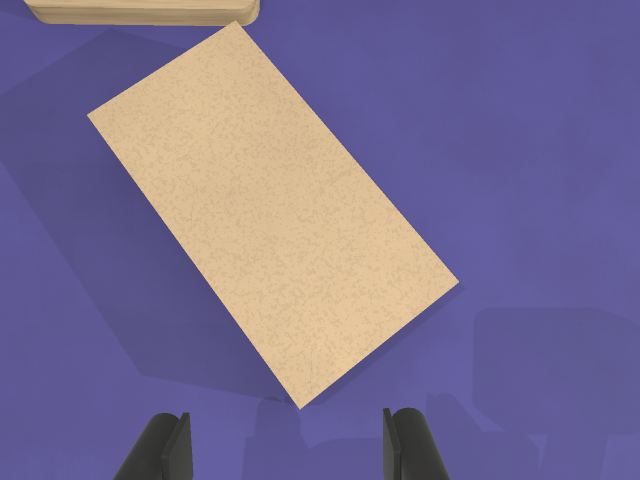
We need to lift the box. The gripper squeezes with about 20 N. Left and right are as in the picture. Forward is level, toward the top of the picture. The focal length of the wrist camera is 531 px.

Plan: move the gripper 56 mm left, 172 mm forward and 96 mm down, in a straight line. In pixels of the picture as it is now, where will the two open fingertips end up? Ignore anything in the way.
[151, 89] and [250, 87]

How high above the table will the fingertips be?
0 mm

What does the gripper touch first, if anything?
The box

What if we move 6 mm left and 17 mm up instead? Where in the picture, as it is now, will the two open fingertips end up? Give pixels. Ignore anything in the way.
[151, 450] and [365, 446]

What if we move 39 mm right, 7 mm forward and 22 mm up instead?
[331, 420] and [550, 416]

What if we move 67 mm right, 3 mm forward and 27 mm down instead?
[411, 425] and [573, 422]

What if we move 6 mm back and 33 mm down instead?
[213, 452] and [372, 449]

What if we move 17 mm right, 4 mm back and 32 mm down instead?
[262, 448] and [421, 444]

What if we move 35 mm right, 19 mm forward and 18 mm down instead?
[315, 377] and [482, 373]

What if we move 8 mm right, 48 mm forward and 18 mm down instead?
[235, 287] and [394, 284]
